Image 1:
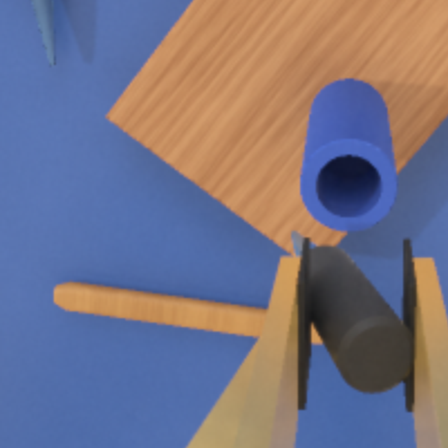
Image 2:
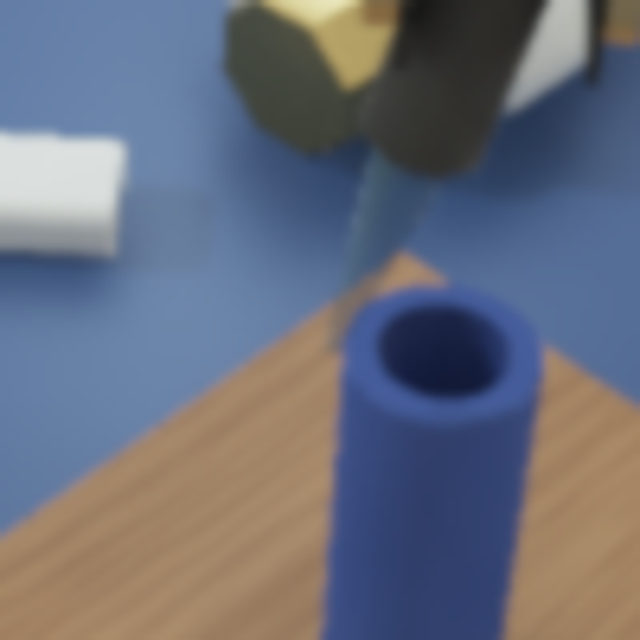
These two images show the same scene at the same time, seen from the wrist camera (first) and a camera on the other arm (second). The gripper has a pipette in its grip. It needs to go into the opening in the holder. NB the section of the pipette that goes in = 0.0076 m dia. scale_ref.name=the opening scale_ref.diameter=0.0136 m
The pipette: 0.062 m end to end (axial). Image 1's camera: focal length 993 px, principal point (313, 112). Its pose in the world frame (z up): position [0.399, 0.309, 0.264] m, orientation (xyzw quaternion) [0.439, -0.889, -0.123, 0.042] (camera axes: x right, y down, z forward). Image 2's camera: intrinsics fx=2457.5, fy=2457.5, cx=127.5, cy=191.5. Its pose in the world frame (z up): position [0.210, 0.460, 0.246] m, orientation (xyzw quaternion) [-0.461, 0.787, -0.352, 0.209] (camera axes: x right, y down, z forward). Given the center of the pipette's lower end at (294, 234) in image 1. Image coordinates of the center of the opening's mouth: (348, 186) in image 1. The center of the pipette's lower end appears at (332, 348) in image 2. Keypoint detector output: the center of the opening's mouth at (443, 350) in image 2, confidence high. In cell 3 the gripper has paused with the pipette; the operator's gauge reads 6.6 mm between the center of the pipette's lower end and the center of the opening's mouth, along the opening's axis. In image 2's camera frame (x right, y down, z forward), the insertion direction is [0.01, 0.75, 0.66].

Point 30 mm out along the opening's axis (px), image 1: (348, 242)
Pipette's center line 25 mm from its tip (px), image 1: (321, 274)
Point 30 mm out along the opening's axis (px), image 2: (470, 120)
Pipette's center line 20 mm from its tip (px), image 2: (397, 191)
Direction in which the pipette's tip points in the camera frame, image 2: [-0.25, 0.76, 0.60]
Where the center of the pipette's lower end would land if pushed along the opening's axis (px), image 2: (328, 396)
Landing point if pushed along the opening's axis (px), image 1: (296, 222)
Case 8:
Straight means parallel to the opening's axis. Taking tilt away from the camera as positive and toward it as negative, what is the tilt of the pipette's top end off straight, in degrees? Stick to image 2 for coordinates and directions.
+5°
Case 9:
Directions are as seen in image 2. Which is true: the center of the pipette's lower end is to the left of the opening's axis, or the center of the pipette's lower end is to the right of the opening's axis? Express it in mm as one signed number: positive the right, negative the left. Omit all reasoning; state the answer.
-10.9
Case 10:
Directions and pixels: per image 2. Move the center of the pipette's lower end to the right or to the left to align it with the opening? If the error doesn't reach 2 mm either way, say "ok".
Right
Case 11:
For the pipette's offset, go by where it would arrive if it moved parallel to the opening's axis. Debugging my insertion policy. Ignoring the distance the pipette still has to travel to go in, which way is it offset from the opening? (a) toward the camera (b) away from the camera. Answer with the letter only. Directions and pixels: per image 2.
a
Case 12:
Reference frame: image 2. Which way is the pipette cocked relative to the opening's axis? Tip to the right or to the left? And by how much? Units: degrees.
14 degrees left
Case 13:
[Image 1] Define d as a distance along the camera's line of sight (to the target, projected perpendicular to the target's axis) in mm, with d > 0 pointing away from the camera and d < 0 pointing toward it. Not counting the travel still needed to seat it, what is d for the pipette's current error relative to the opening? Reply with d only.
8.6
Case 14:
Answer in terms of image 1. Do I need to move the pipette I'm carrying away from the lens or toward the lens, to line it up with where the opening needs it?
I need to move it toward the lens.
